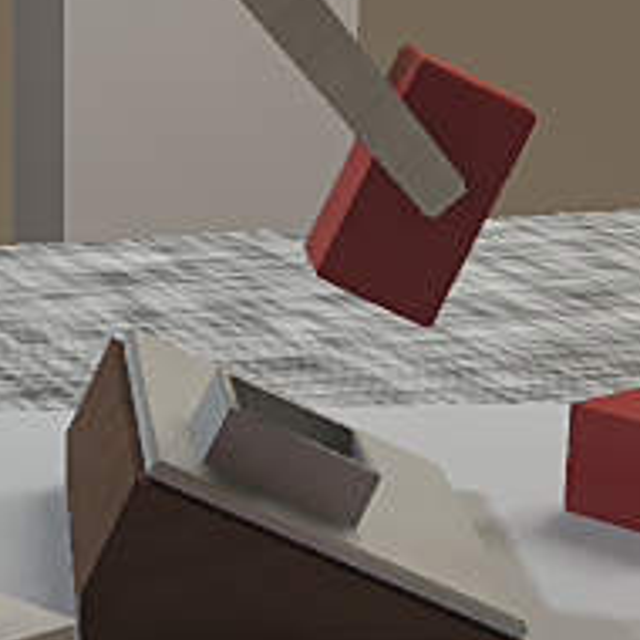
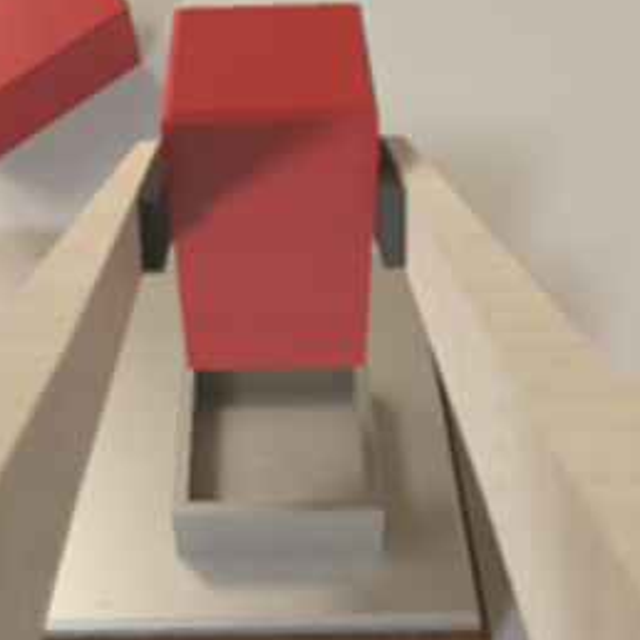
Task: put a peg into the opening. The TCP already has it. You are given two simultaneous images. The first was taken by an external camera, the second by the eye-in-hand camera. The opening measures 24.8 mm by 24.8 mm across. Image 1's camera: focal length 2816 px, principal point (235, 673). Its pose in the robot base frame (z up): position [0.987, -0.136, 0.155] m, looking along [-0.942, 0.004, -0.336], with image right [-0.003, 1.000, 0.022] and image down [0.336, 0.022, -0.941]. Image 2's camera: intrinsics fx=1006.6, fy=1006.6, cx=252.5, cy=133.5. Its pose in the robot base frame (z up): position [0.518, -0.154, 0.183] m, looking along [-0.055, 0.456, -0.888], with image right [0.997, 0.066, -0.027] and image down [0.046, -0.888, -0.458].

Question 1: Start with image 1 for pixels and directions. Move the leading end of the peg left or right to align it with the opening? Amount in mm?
left, 0.3 mm
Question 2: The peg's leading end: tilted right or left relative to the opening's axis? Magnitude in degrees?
0°
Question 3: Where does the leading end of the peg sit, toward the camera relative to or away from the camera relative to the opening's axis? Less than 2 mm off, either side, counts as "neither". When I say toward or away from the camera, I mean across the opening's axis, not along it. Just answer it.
neither
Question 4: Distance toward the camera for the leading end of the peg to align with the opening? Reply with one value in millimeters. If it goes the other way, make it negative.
-0.3
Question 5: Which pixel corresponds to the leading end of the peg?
(364, 290)
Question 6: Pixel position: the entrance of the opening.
(298, 419)
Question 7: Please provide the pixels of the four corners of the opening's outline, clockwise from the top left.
(228, 373), (353, 430), (370, 467), (239, 408)
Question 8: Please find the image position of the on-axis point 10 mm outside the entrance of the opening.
(323, 368)
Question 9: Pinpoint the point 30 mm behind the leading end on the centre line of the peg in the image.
(444, 130)
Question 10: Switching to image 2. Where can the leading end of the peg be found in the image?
(274, 306)
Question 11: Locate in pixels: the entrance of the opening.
(275, 423)
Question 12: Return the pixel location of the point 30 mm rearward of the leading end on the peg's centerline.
(269, 124)
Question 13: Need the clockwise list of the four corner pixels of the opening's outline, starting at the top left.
(194, 358), (353, 354), (368, 498), (186, 502)
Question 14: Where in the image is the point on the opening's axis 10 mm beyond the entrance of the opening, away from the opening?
(274, 380)
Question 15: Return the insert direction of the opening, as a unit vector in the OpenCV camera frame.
[0.03, 0.78, 0.62]
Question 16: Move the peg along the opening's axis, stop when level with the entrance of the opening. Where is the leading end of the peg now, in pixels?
(277, 422)
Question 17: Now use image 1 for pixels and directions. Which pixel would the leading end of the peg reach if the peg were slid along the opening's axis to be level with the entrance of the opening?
(299, 420)
